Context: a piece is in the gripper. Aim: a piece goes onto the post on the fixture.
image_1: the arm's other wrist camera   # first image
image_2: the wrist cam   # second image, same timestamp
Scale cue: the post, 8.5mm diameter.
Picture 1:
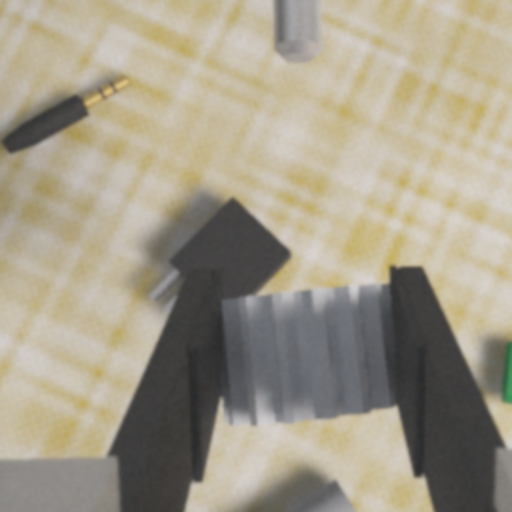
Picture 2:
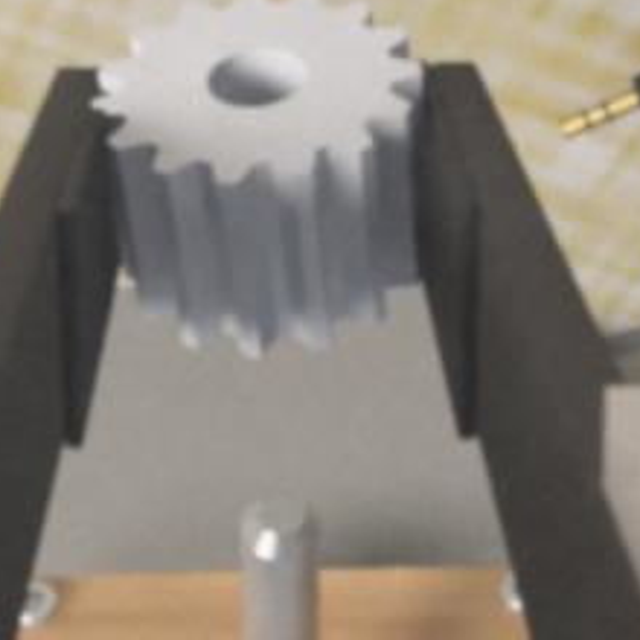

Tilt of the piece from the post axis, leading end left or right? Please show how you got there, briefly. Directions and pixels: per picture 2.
Leading end at (277, 244)
10 mm back along its center line: (266, 159)
If it were straight, that would be at (276, 163)
The difference has a component of 10.3 px left
At about 11.19 px/mm, that's 10.3 / 11.19 = 0.9 mm
Its tail end leans asin(0.9 / 10) = 5° that way, so its leading end points right
=> Right

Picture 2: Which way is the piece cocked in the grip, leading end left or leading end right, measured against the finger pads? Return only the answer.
Right

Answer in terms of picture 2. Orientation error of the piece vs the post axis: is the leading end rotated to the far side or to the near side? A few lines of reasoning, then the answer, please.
If it were straight, the piece would be seen about 46° from end-on
It's seen about 49° from end-on
Its tail end leans 49 - 46 = 3° to the far side, so its leading end points to the near side
=> Near side

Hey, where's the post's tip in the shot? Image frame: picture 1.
(298, 58)

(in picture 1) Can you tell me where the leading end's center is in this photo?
(301, 293)

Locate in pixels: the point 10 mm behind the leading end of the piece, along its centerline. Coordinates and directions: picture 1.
(308, 355)

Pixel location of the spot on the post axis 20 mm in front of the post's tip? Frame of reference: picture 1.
(299, 172)

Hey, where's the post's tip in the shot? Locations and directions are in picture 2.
(280, 514)

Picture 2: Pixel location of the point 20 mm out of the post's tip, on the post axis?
(280, 387)

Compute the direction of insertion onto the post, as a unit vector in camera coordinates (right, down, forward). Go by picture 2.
[-0.01, 0.83, 0.56]

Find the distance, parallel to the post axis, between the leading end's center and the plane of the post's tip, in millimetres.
40.3 mm

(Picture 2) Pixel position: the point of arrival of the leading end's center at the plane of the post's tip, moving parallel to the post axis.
(279, 520)

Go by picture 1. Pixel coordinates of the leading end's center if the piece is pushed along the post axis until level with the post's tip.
(299, 57)

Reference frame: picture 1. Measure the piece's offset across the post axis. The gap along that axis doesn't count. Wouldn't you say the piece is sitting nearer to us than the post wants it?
Yes

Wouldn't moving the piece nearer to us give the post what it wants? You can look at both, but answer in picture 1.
No

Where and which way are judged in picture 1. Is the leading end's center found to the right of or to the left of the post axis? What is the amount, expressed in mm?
0.2 mm right
